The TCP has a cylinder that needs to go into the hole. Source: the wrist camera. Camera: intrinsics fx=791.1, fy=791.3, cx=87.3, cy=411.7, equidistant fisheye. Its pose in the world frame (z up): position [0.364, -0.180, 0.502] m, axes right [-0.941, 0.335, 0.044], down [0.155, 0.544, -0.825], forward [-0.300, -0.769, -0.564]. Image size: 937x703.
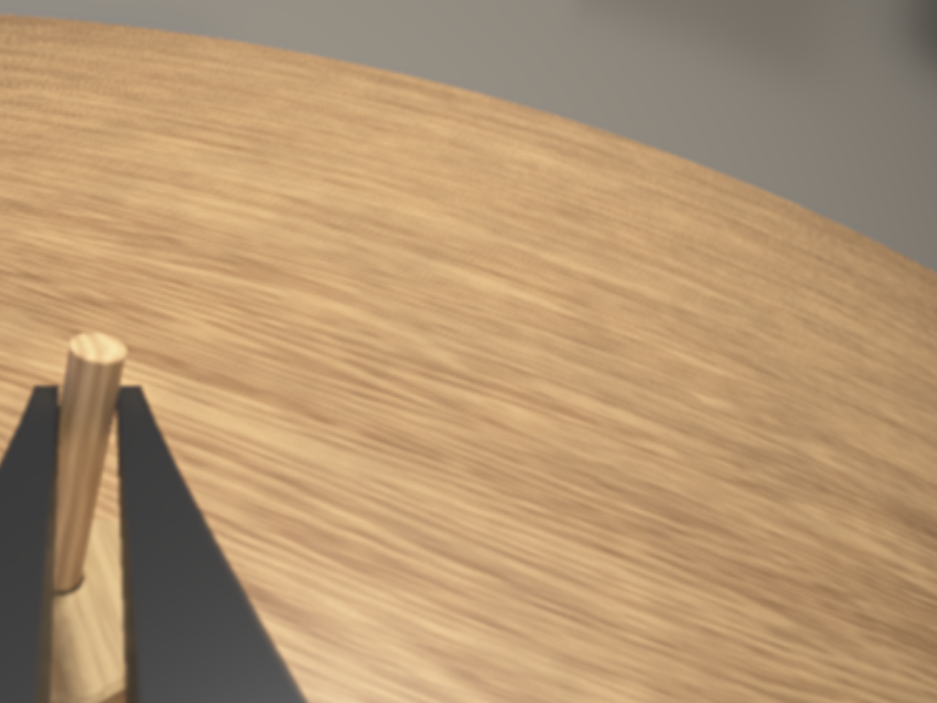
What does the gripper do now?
Swing the cylinder's rear end 6° to the left, pivoting on its leading end. Then guide it straight in.
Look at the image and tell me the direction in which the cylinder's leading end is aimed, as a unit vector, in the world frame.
[0.09, -0.03, -1.00]
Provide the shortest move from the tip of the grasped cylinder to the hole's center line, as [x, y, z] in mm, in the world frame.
[0.2, 0.1, 0.0]
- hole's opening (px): (57, 576)
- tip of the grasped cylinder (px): (58, 573)
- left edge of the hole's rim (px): (32, 575)
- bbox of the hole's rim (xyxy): [32, 558, 83, 594]
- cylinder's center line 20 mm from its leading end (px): (74, 482)
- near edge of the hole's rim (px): (57, 594)
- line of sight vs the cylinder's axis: 44°
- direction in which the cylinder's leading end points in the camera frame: [-0.14, 0.82, 0.56]
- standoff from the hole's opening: 0.5 mm
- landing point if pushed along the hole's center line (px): (58, 575)
